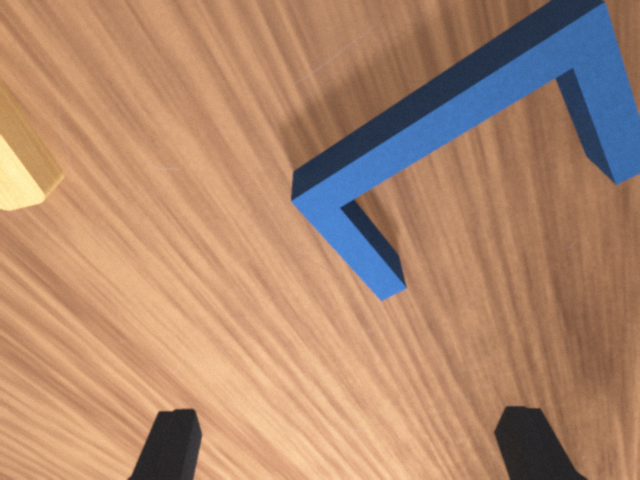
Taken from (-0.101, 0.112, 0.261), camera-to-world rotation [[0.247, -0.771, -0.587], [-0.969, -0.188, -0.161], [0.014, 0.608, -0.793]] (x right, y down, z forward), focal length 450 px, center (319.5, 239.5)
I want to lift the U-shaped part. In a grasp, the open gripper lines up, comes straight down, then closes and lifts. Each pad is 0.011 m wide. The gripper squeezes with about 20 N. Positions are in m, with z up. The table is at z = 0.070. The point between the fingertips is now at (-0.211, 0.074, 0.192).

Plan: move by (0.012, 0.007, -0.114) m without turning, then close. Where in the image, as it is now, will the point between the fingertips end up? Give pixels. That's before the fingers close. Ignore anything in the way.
(325, 175)

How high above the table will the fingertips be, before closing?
0.008 m

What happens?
It's held firmly, and lifts cleanly.
